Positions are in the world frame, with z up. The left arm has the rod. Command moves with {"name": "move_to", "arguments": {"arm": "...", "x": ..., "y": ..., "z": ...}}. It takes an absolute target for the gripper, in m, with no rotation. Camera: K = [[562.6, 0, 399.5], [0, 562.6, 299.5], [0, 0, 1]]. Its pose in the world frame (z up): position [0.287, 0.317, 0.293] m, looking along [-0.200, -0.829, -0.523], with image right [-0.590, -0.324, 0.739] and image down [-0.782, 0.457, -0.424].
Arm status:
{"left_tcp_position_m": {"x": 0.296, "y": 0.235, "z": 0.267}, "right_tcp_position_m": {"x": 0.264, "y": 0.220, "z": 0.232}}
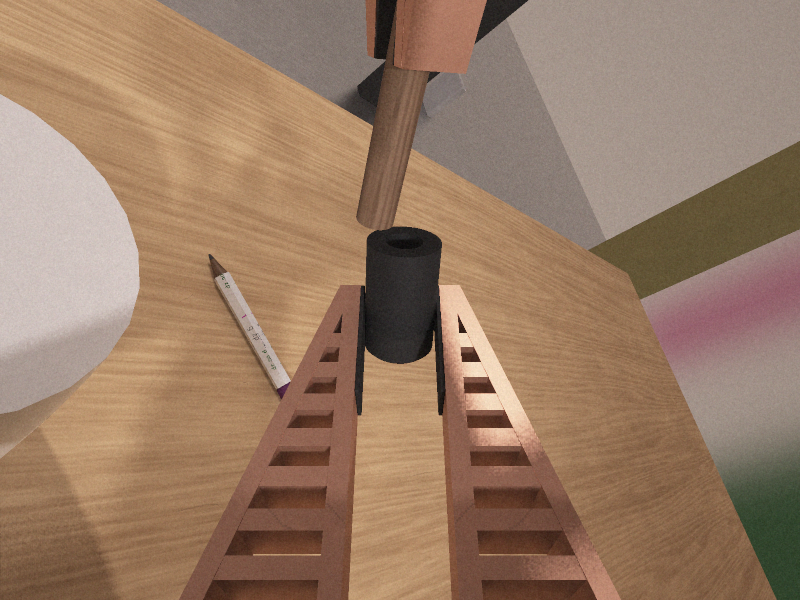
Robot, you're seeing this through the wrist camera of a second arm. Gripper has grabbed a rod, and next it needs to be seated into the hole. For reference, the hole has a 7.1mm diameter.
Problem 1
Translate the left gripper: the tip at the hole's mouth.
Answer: {"name": "move_to", "arguments": {"arm": "left", "x": 0.289, "y": 0.228, "z": 0.266}}
